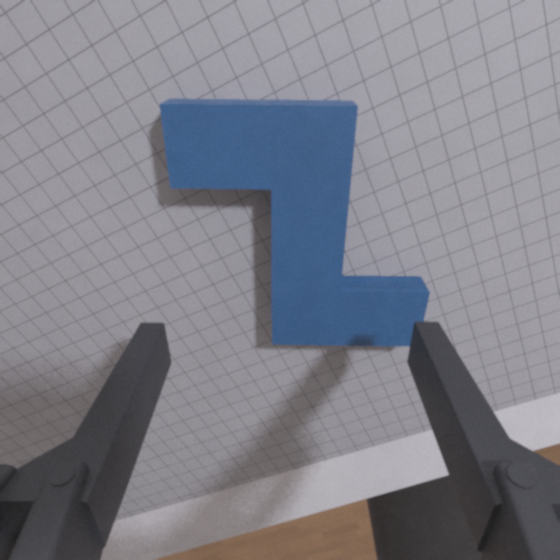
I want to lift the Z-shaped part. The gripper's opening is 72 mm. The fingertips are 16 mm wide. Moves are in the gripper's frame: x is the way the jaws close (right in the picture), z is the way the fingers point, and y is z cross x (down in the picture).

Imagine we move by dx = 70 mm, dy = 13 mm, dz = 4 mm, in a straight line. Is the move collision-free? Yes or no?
Yes

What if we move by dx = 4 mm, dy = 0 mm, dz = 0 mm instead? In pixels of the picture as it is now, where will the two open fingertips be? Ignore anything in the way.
[182, 343] and [424, 342]

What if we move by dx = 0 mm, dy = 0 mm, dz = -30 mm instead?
[137, 421] and [442, 422]

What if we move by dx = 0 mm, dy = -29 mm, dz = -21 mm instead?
[125, 302] and [453, 300]
